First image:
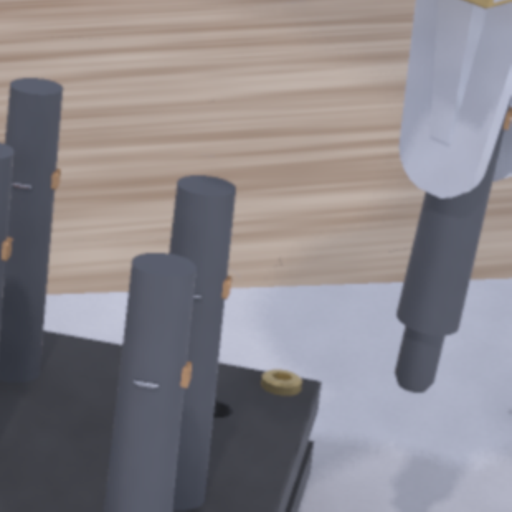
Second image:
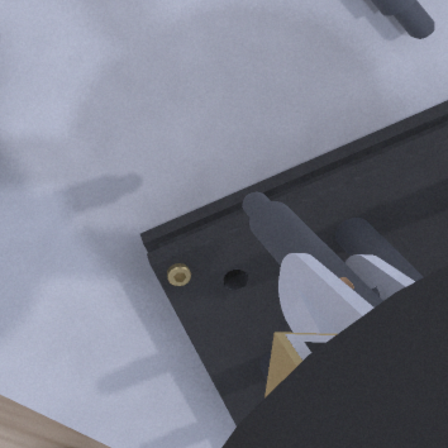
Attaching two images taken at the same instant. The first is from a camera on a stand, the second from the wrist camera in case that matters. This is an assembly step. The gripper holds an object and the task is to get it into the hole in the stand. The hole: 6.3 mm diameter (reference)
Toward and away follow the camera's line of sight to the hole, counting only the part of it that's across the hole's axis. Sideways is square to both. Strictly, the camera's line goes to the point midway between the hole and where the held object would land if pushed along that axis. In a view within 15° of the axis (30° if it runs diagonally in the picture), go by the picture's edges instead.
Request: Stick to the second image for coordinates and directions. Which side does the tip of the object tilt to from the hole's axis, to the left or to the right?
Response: left

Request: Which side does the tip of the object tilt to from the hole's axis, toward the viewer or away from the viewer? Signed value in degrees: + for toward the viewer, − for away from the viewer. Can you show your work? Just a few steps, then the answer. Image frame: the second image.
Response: Tip at (253, 201)
20 mm back along its center line: (290, 241)
If it were straight, that would be at (289, 250)
The difference has a component of 7.1 px toward the viewer
At about 4.44 px/mm, that's 7.1 / 4.44 = 1.6 mm
Its rear end leans asin(1.6 / 20) = 5° that way, so its tip points away from the viewer
Answer: -5

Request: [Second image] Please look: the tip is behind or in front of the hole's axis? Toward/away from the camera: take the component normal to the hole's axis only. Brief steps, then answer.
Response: The second image: tip at (253, 201), hole at (235, 279)
The first image: tip at (412, 385), hole at (210, 408)
Let g be the gap along the axis, d the offset away from the second image's camera, and s the offset to the right in the second image
s ≈ 13.0 mm
In the second image it looks -13.5 mm out along the axis: 0.63 g + 0.78 d - 0.05 s = -13.5
In the first image it looks 7.0 mm out along the axis: 0.91 g + 0.01 d - 0.41 s = 7.0
Solving: g = 13.9 mm, d = -27.7 mm
Answer: in front
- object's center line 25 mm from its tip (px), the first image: (449, 226)
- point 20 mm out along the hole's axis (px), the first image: (224, 284)
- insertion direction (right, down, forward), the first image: [-0.05, 0.96, 0.29]
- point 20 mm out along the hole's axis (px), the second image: (263, 331)
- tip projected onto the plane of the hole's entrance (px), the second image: (233, 174)
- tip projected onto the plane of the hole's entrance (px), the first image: (400, 475)
